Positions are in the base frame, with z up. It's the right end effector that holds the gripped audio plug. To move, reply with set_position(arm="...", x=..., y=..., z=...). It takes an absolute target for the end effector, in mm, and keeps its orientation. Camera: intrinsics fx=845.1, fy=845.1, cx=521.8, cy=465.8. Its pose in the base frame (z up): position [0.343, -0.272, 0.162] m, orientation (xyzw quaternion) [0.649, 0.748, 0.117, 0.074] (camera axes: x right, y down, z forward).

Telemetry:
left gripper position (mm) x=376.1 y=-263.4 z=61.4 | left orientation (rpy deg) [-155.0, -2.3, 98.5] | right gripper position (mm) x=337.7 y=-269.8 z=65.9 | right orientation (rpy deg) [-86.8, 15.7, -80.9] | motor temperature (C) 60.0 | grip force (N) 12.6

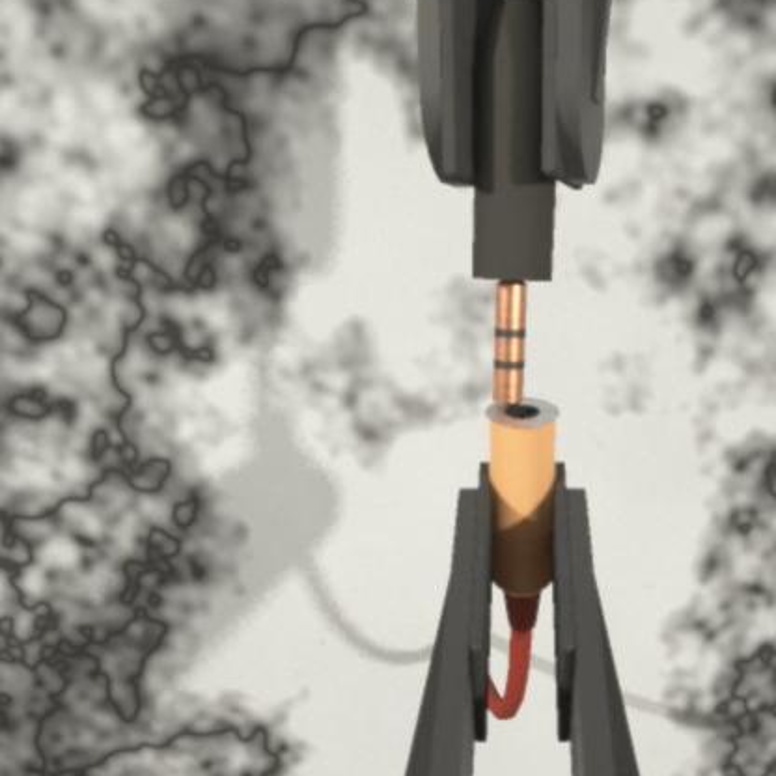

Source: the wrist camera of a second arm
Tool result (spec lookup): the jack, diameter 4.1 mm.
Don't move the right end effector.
set_position(arm="right", x=337.7, y=-269.8, z=65.9)

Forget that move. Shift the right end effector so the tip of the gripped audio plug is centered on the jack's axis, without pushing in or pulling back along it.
set_position(arm="right", x=337.7, y=-268.2, z=67.2)
